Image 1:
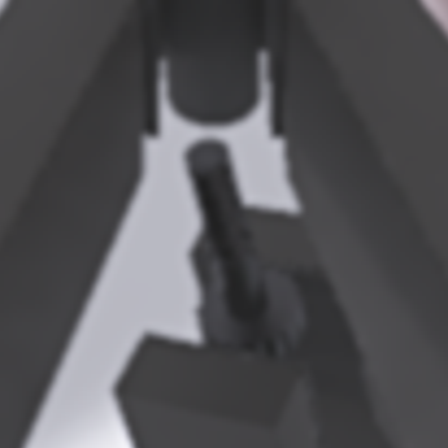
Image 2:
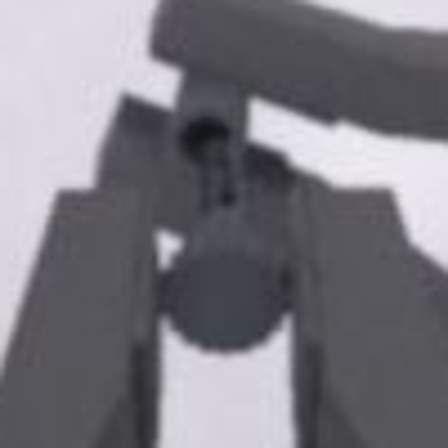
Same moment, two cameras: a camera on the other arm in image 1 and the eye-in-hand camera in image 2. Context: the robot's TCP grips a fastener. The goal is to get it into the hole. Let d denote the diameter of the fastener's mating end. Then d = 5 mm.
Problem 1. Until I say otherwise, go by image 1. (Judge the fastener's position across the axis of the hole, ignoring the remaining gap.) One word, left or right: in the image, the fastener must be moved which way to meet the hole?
right
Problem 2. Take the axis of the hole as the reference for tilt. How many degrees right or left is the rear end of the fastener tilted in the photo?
11° right.
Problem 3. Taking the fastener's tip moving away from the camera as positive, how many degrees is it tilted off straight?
6°
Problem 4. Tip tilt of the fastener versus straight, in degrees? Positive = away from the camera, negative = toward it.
+6°
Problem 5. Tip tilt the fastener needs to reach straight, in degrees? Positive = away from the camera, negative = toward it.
-6°
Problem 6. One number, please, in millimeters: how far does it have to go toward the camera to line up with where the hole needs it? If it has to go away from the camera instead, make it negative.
-2 mm
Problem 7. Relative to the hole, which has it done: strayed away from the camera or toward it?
toward
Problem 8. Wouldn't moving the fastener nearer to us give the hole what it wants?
No
